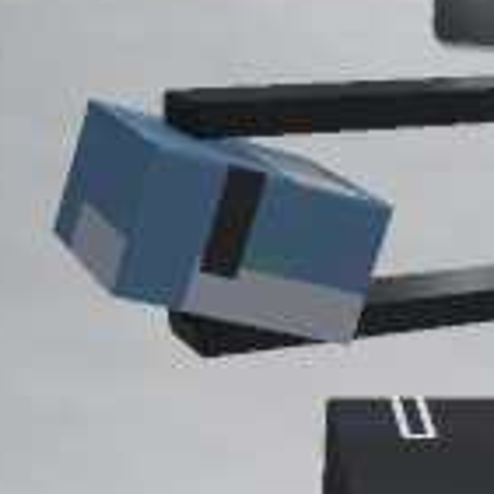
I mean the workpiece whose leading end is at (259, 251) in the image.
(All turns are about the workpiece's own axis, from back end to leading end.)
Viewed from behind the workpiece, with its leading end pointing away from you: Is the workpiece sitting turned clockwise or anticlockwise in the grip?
Anticlockwise

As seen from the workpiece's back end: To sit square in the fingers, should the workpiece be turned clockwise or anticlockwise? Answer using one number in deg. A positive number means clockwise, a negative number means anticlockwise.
18

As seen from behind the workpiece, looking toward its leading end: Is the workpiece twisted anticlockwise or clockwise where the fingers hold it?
Anticlockwise
